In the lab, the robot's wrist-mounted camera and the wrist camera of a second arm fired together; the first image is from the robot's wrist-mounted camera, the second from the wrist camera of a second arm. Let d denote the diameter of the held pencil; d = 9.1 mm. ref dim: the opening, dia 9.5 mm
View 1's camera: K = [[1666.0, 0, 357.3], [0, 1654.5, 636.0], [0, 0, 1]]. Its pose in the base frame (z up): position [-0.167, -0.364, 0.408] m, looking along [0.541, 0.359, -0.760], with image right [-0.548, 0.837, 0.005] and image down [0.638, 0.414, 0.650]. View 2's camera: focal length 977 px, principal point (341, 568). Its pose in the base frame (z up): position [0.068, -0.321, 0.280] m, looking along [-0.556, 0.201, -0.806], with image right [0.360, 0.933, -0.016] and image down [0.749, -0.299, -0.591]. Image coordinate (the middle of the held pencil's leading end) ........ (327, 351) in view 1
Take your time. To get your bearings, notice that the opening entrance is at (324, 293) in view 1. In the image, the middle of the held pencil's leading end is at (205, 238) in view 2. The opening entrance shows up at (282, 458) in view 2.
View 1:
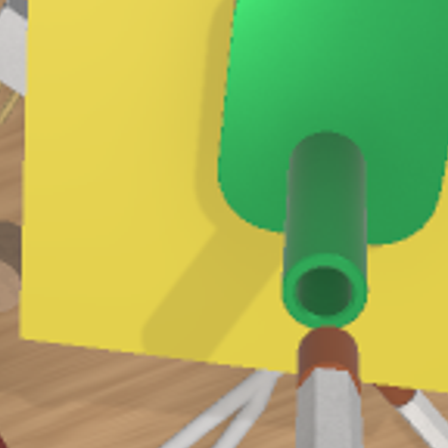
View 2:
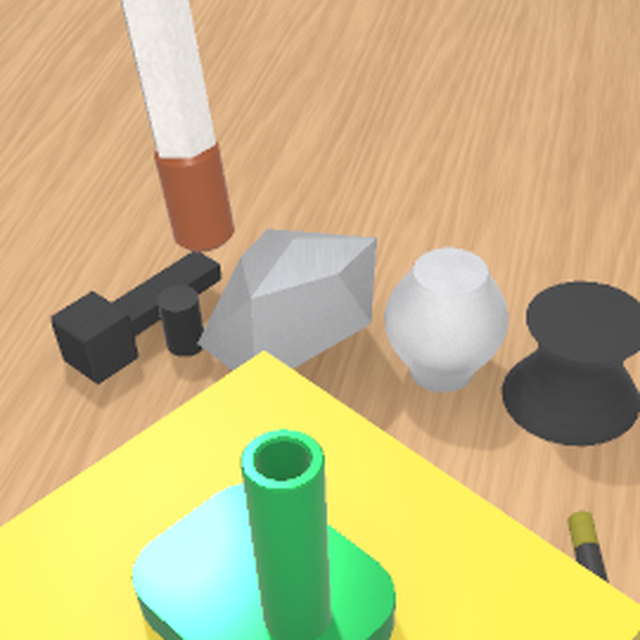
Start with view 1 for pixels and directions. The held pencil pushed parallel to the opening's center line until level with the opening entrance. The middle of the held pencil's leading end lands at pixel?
(329, 229)

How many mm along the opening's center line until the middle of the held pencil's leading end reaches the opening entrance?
39.5 mm

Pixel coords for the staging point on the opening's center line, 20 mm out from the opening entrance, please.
(323, 353)

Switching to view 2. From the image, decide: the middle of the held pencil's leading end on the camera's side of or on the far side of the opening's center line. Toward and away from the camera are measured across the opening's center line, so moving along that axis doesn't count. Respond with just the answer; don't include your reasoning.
far side

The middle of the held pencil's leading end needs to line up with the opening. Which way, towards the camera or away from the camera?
towards

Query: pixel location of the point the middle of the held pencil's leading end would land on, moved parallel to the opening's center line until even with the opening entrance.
(233, 426)

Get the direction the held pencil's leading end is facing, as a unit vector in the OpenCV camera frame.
[0.09, 0.65, 0.76]

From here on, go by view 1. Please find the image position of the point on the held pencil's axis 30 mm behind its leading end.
(329, 445)

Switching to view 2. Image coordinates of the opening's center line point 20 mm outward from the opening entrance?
(274, 373)

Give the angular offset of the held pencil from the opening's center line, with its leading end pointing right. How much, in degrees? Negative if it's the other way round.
4

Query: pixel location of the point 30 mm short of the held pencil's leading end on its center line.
(159, 23)

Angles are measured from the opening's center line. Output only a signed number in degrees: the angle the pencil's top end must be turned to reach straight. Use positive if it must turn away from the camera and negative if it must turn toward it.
-5

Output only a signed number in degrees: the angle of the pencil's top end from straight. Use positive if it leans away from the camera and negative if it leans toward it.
5

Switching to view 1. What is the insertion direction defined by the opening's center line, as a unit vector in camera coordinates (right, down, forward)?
[-0.01, -0.65, 0.76]

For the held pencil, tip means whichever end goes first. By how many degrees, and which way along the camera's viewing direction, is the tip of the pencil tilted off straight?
6° away from the camera

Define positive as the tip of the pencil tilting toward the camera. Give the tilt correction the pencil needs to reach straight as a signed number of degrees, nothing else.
6

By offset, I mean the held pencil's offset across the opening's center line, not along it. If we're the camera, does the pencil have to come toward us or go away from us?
away from us

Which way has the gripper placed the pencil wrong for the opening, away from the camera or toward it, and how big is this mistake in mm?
Toward the camera, 12.1 mm.
